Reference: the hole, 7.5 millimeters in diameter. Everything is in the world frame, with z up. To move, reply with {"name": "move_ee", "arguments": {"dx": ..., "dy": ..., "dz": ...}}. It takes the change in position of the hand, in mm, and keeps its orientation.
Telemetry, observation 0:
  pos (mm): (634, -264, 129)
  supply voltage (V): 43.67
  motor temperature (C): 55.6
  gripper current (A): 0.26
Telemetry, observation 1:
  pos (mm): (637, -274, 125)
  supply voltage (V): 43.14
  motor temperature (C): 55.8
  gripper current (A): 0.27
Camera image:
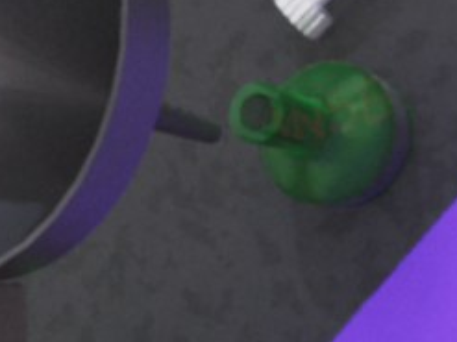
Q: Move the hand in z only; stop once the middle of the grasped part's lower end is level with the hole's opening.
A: {"name": "move_ee", "arguments": {"dx": 0, "dy": 0, "dz": -1}}
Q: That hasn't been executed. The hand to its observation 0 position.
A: {"name": "move_ee", "arguments": {"dx": -3, "dy": 10, "dz": 4}}
